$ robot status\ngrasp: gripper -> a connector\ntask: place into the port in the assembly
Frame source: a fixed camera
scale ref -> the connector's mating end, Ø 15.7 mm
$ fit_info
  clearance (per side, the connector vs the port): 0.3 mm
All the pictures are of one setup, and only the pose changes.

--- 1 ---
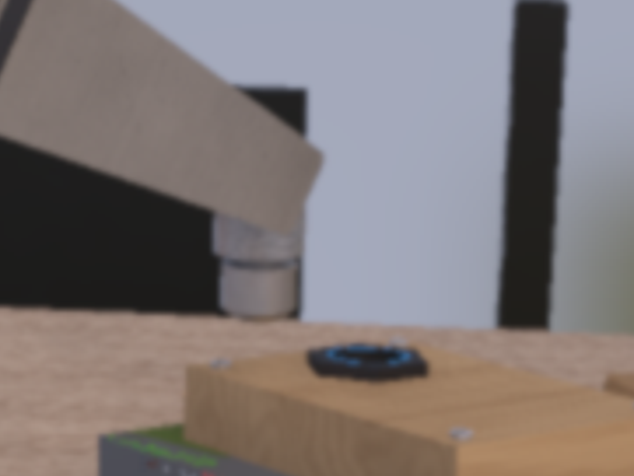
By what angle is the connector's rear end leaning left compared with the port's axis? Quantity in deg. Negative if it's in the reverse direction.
0

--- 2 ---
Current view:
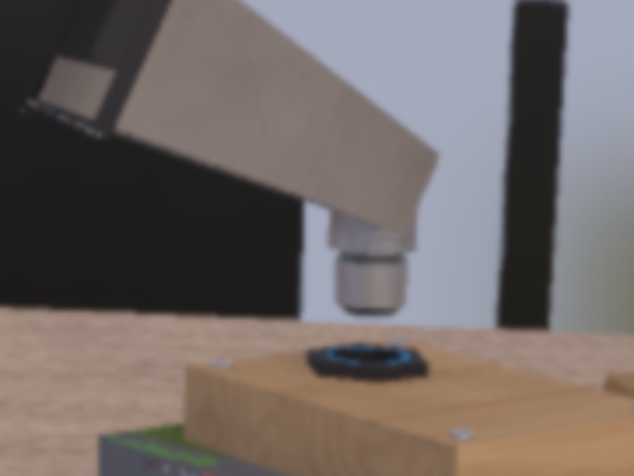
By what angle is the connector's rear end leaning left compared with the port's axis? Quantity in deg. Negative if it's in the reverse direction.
0

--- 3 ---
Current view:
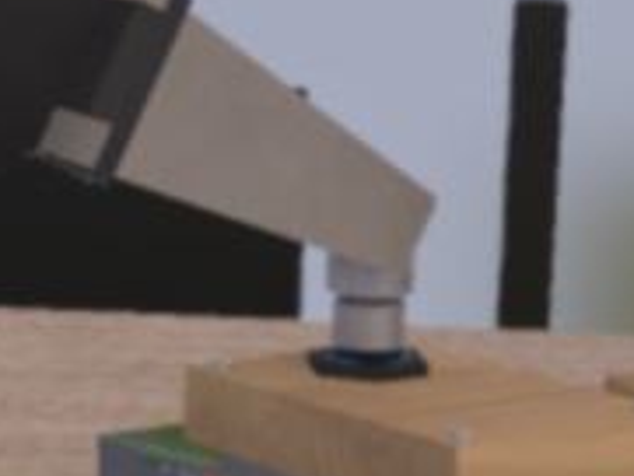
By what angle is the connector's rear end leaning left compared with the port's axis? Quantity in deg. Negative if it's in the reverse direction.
0

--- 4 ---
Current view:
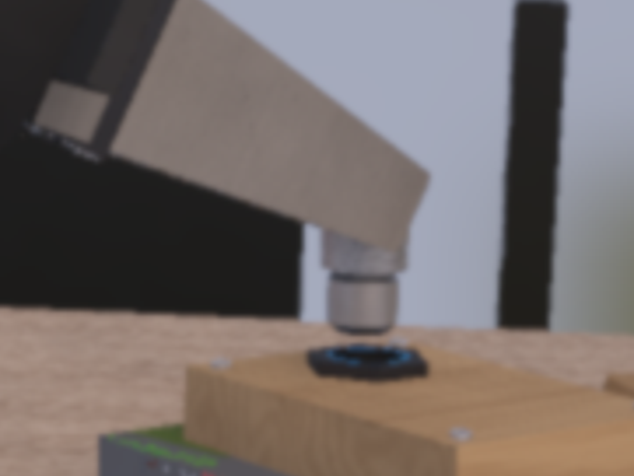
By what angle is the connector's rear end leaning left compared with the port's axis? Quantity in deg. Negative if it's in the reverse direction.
0

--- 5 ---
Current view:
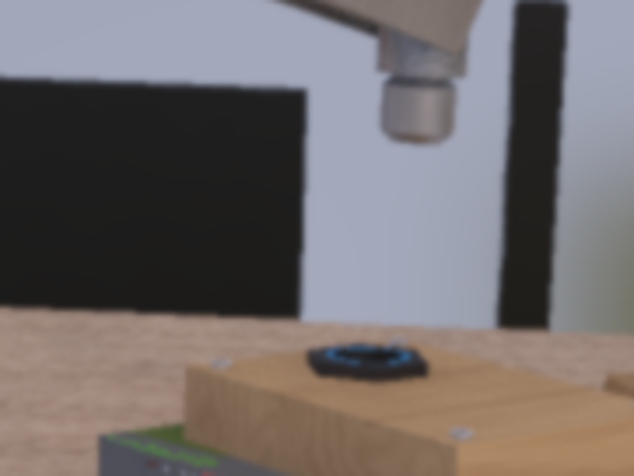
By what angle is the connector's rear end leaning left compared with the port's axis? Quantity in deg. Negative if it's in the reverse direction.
-2

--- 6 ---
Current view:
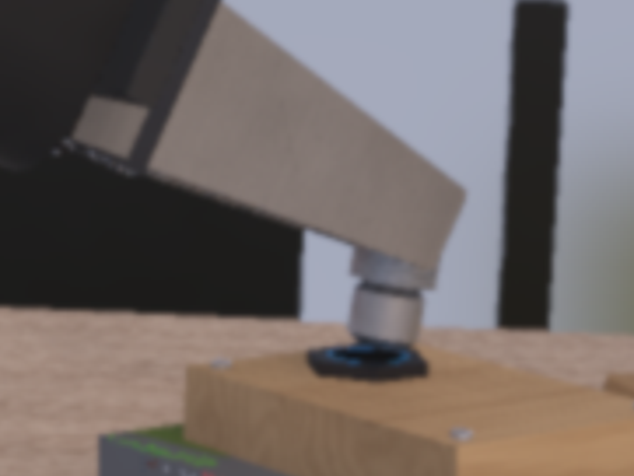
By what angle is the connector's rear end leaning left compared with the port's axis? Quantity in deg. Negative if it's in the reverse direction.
-8

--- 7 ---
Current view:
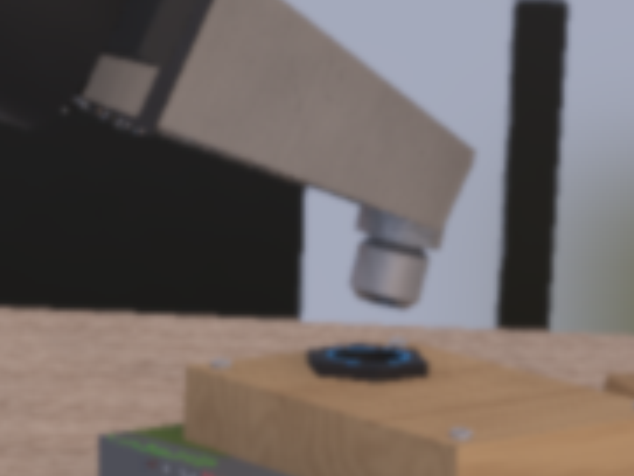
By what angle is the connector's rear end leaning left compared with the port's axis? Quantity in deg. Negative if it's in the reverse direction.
-11

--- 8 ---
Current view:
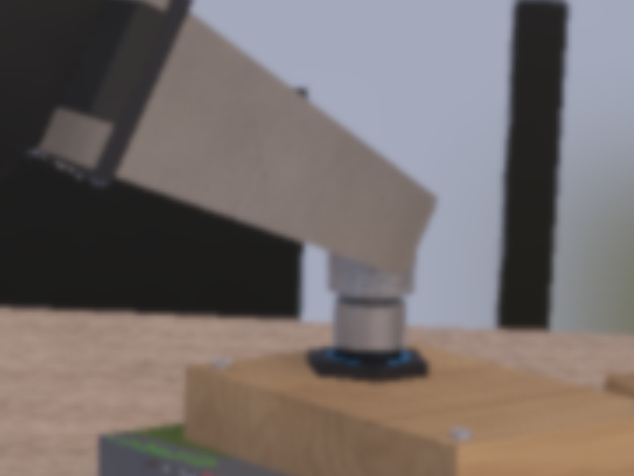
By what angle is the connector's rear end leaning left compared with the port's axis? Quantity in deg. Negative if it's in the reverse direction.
0
